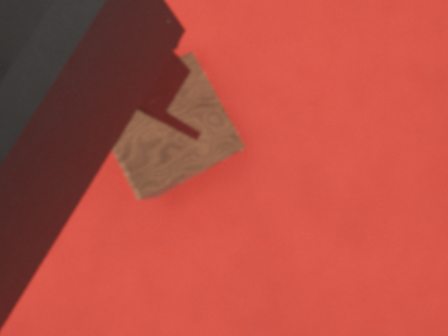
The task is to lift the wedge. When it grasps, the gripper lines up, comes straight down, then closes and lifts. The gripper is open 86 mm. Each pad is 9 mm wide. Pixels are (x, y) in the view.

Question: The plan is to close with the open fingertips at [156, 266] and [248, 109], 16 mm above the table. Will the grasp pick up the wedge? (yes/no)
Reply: no
